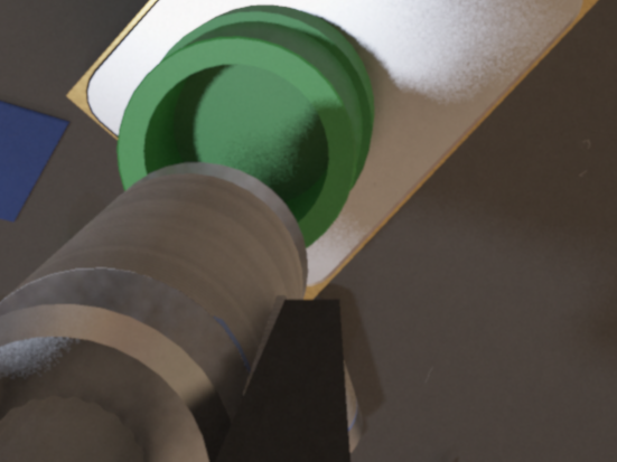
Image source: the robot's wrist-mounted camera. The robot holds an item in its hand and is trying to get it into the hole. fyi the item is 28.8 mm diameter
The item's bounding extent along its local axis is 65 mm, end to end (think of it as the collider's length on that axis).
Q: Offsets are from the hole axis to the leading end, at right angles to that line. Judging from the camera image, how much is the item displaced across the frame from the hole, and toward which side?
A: 5.7 mm toward the right
